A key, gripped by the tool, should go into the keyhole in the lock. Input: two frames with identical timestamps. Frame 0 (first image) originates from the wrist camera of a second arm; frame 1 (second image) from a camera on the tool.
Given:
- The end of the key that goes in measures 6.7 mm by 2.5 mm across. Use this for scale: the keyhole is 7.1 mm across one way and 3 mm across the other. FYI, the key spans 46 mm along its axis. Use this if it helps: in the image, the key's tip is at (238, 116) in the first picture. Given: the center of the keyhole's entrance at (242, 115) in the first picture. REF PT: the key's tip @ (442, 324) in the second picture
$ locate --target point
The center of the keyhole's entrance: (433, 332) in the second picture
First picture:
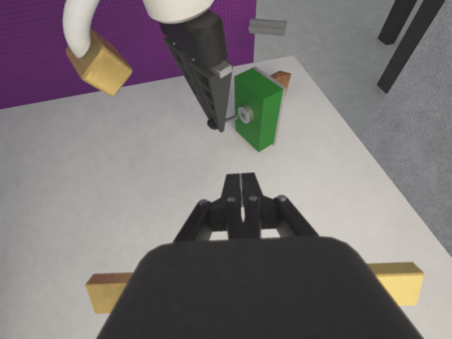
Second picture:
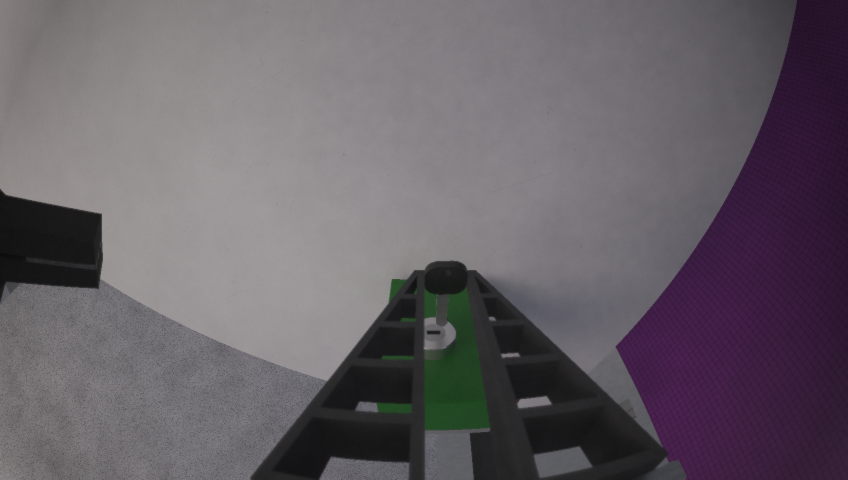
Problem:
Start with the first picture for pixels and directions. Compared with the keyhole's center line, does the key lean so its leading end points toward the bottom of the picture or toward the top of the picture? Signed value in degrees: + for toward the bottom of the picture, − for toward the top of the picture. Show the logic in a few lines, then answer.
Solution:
Leading end at (238, 116)
30 mm back along its center line: (219, 122)
If it were straight, that would be at (219, 126)
The difference has a component of 3.2 px toward the top of the picture
At about 0.8 px/mm, that's 3.2 / 0.8 = 4.0 mm
Its back end leans asin(4.0 / 30) = 8° that way, so its leading end points toward the bottom of the picture
Final answer: 8

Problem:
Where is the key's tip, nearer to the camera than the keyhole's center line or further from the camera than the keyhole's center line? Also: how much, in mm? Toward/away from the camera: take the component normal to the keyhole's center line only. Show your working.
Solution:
The first picture: leading end at (238, 116), keyhole at (242, 115)
The second picture: leading end at (442, 324), keyhole at (433, 332)
Let g be the gap along the axis, d the offset away from the first picture's camera, and s the offset downward in the first picture
s ≈ -2.3 mm
In the first picture it looks 6.0 mm out along the axis: 0.89 g + 0.46 d = 6.0
In the second picture it looks 4.3 mm across the axis (right is positive): 0.63 d - 0.78 s = 4.3
Solving: g = 4.7 mm, d = 4.0 mm
Final answer: 4.0 mm further

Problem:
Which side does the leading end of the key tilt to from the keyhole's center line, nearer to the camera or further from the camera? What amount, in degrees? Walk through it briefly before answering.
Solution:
If it were straight, the key would be seen about 64° from end-on
It's seen about 55° from end-on
Its back end leans 64 - 55 = 9° nearer to the camera, so its leading end points further from the camera
Final answer: 9° further
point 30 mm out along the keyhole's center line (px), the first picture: (224, 125)
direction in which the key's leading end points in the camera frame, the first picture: [0.81, -0.37, 0.46]
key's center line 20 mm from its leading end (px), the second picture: (443, 301)
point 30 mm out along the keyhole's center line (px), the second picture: (434, 288)
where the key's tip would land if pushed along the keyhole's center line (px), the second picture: (441, 330)
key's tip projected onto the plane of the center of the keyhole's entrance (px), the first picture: (240, 114)
